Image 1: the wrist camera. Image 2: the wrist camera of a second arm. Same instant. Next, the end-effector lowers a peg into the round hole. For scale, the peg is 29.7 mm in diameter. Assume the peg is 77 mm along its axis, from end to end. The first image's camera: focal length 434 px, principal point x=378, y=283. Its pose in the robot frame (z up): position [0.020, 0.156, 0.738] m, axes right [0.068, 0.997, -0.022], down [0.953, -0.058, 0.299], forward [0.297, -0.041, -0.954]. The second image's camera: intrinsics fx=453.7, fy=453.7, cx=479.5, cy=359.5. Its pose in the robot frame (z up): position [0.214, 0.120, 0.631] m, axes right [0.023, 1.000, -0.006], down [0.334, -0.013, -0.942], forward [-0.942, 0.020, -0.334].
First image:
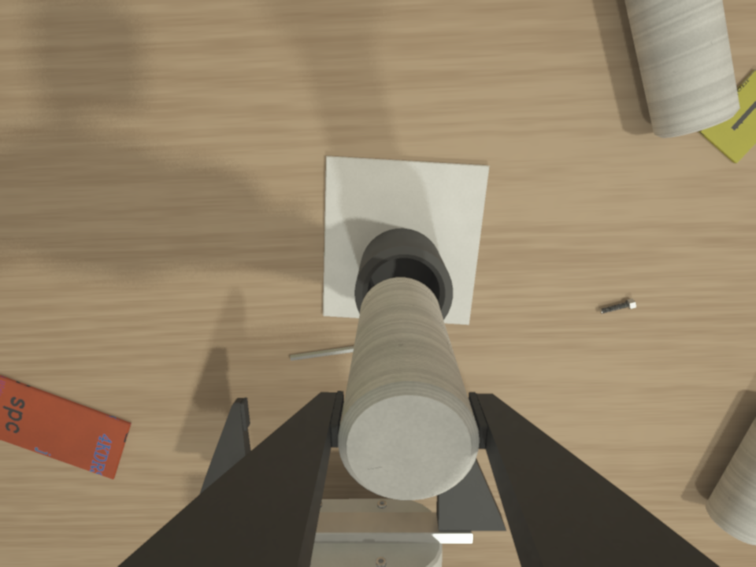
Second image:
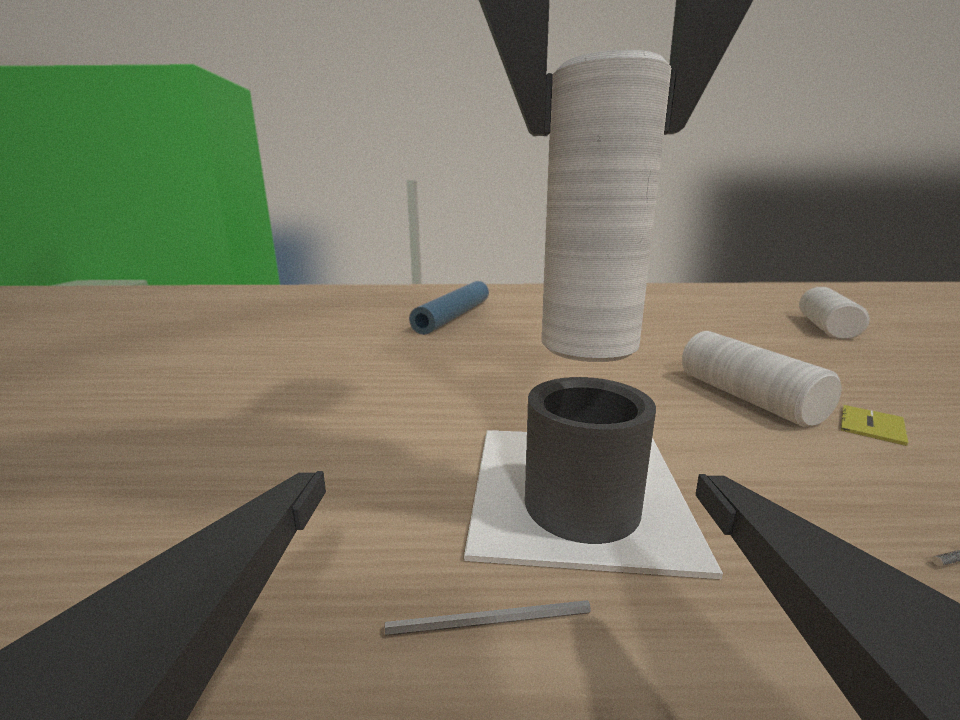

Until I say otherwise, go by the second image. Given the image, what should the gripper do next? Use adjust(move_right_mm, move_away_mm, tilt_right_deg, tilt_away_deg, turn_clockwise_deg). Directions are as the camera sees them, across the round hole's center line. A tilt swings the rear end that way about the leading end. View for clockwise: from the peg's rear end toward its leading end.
adjust(1.7, 1.8, 0, 0, 0)
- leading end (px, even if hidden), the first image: x=399, y=313
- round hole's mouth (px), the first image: x=403, y=294
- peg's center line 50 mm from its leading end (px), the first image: x=404, y=383
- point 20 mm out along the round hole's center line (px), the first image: x=405, y=312
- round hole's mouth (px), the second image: x=590, y=399
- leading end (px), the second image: x=588, y=348
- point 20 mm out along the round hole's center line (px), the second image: x=595, y=341
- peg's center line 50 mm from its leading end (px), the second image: x=601, y=176
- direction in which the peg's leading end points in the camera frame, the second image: [0.01, 0.94, 0.33]
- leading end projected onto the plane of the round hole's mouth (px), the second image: x=584, y=401
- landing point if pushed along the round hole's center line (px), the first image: x=398, y=297
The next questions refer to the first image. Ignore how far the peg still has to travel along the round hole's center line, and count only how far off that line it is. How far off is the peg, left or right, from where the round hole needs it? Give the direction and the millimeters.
2 mm left
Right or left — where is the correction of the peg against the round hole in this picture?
Right
